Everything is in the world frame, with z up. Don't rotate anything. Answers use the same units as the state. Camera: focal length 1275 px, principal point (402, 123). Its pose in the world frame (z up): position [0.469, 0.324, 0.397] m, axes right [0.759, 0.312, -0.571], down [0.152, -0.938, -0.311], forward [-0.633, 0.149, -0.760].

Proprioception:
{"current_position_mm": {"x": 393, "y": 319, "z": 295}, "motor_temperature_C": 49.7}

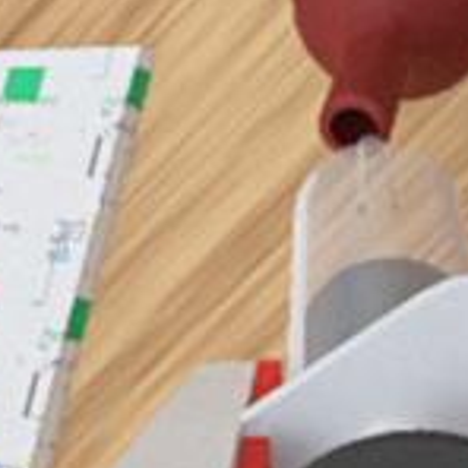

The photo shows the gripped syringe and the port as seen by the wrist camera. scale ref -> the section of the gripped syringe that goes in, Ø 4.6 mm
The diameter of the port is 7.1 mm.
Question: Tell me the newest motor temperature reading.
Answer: 49.7 C
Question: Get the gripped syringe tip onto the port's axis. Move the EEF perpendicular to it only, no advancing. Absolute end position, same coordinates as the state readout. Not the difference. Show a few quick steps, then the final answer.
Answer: Now at {"x": 393, "y": 319, "z": 295}
Move by {"x": -2, "y": 0, "z": 2}
x: 393 - 2 = 391
y: 319 + 0 = 319
z: 295 + 2 = 297
Final answer: {"x": 391, "y": 319, "z": 297}
